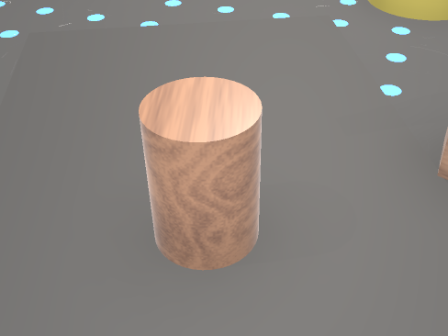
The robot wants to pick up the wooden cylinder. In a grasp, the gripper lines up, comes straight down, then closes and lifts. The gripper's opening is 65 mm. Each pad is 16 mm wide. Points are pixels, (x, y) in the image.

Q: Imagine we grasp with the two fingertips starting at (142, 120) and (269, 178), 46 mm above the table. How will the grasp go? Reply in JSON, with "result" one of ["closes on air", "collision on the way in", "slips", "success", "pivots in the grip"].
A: {"result": "success"}
